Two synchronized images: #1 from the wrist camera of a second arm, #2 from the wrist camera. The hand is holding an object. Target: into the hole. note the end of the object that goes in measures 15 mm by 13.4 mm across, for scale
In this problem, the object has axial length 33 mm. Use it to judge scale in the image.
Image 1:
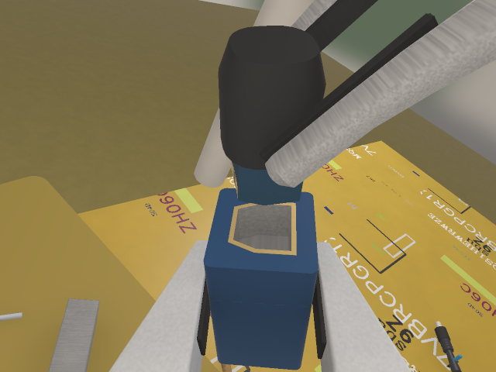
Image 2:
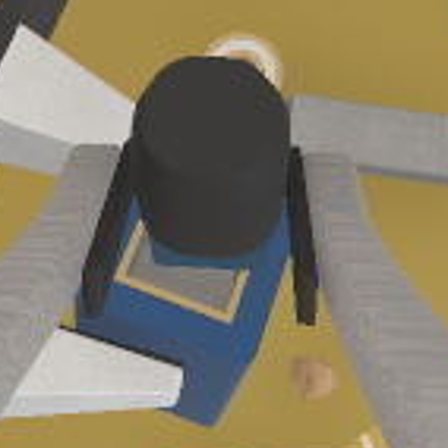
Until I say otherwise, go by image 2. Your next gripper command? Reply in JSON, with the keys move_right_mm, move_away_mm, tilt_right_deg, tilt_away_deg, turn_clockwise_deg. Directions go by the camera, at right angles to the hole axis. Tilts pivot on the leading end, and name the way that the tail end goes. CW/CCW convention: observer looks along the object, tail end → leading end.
{"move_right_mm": -1.8, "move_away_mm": -0.2, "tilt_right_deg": 7, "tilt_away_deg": 2, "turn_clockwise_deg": 16}
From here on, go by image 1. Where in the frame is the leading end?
(263, 181)
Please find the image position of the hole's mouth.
(263, 225)
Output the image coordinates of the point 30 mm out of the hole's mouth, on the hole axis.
(265, 120)
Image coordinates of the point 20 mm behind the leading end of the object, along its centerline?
(268, 109)
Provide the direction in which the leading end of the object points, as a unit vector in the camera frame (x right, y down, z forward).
[-0.03, 0.70, 0.72]
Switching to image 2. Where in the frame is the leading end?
(213, 221)
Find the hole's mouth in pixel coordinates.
(191, 251)
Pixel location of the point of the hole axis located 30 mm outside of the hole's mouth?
(213, 168)
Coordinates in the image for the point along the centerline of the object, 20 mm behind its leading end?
(211, 162)
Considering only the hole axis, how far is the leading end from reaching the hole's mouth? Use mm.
12.8 mm
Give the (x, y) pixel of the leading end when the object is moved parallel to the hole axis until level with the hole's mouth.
(203, 252)
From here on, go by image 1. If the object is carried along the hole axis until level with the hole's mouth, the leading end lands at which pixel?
(262, 220)
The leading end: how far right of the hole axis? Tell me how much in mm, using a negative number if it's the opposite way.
-0.3
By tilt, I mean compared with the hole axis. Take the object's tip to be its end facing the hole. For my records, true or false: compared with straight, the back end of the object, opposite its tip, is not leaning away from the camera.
True
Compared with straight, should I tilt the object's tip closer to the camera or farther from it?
Closer to the camera.
